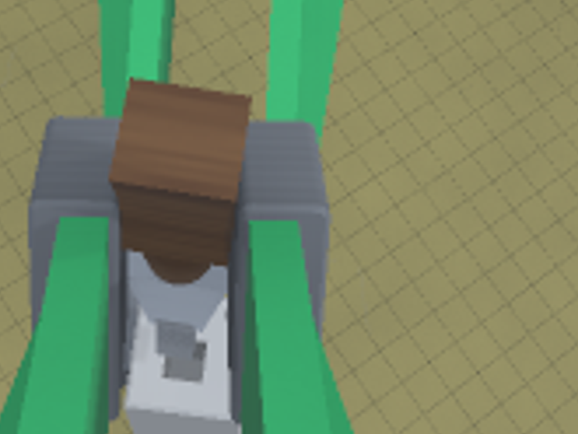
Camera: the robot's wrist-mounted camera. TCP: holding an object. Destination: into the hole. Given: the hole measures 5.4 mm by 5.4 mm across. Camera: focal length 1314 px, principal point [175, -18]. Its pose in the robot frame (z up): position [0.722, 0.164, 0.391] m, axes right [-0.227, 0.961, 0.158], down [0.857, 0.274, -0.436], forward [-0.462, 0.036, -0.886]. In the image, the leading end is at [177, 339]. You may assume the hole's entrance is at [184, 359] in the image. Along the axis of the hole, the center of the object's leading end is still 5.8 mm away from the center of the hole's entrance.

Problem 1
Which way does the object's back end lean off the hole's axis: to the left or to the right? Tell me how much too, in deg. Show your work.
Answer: Leading end at [177, 339]
50 mm back along its center line: [180, 207]
If it were straight, that would be at [155, 212]
The difference has a component of 24.1 px to the right
At about 10.06 px/mm, that's 24.1 / 10.06 = 2.4 mm
Its back end leans asin(2.4 / 50) = 3° that way, so its leading end points to the left
So: right, 3 degrees
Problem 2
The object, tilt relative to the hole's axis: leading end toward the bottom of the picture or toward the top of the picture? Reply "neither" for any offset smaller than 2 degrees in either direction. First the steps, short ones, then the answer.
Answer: Leading end at [177, 339]
50 mm back along its center line: [180, 207]
If it were straight, that would be at [155, 212]
The difference has a component of 5.2 px toward the top of the picture
At about 9.63 px/mm, that's 5.2 / 9.63 = 0.5 mm
Its back end leans asin(0.5 / 50) = 1° that way, so its leading end points toward the bottom of the picture
So: neither
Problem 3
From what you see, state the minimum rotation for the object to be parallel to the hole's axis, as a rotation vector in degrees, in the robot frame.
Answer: [3, 1, 0]
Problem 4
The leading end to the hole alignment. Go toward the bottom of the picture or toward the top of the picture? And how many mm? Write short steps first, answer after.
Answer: Leading end at [177, 339], hole at [184, 359]
Gap along the axis ≈ 5.8 mm
Pushed straight in, it lands at [178, 350]
Its miss has a component of 9.2 px toward the top of the picture
Scale that way ≈ 7.43 px/mm
Offset = 9.2 / 7.43 = 1.2 mm
So: down, 1.2 mm
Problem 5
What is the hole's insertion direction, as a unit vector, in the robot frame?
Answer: [0.01, 0.21, -0.98]
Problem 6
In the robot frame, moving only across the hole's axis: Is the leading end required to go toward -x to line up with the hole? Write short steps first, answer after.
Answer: Move to the right ≈ 0.7 mm, along [-0.23, 0.95, 0.20]
Move toward the bottom of the picture ≈ 1.2 mm, along [0.97, 0.22, 0.05]
x: 0.7 × -0.23 + 1.2 × 0.97 = 1.0 mm
So: no
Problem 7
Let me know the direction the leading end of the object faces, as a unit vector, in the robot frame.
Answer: [0.03, 0.16, -0.99]
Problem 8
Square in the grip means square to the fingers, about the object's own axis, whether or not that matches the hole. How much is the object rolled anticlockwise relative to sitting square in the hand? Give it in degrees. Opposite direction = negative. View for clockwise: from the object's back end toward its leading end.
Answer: -9
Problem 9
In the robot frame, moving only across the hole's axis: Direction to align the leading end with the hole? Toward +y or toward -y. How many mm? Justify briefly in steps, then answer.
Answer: Move to the right ≈ 0.7 mm, along [-0.23, 0.95, 0.20]
Move toward the bottom of the picture ≈ 1.2 mm, along [0.97, 0.22, 0.05]
y: 0.7 × 0.95 + 1.2 × 0.22 = 0.9 mm
So: +y, 0.9 mm
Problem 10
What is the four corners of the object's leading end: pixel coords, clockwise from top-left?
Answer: [162, 319], [197, 325], [191, 360], [156, 354]
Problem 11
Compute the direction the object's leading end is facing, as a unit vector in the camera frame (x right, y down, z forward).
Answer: [0.00, 0.50, 0.87]
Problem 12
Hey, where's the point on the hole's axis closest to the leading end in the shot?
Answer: [182, 349]
